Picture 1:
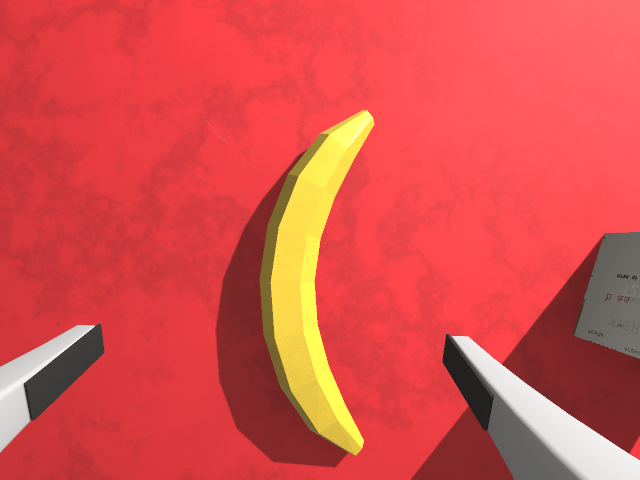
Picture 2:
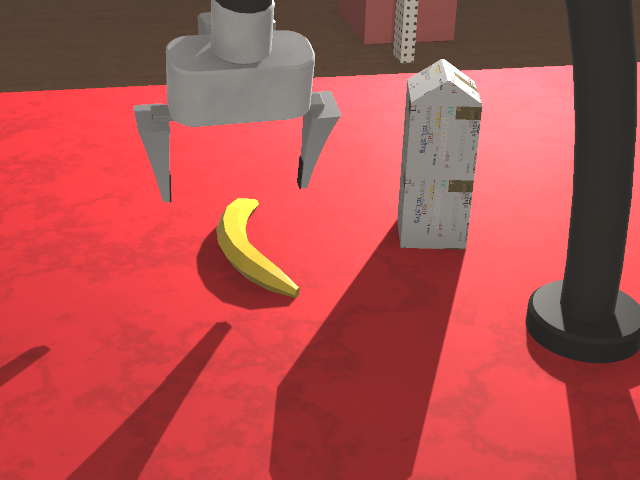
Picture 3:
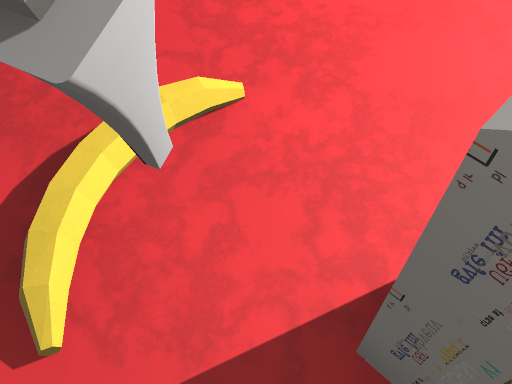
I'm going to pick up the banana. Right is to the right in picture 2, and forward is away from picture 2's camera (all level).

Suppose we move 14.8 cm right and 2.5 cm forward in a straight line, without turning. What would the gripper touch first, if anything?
The carton
